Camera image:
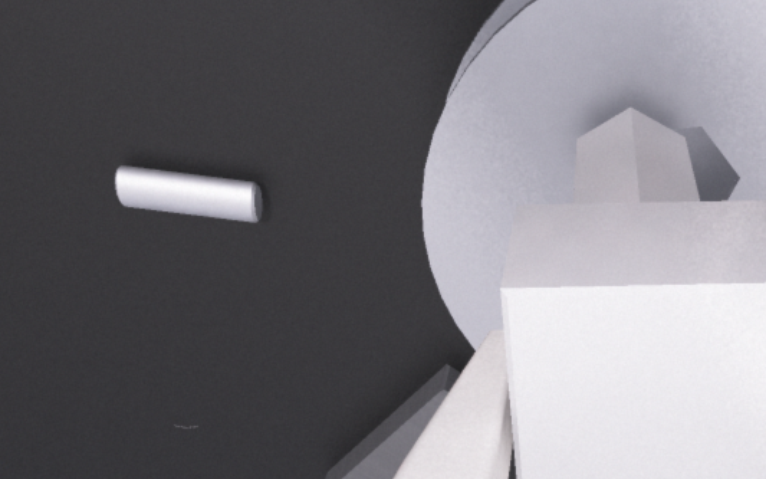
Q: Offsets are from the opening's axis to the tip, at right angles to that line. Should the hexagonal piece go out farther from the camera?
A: Yes
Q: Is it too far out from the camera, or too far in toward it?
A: Too far in toward the camera, 8.8 mm.
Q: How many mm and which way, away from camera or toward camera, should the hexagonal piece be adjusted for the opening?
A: 8.8 mm away from the camera.
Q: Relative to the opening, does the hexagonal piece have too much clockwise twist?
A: No.
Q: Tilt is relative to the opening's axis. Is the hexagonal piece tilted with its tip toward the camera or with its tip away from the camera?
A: It's tilted 9° with its tip away from the camera.
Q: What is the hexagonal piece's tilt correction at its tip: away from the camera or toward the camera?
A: The tip needs 9° toward the camera.
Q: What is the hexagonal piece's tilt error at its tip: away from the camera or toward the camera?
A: The tip is off by 9° away from the camera.
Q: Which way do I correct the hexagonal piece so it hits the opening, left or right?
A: right
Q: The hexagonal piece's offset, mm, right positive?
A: -10.4 mm
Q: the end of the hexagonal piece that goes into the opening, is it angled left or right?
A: left
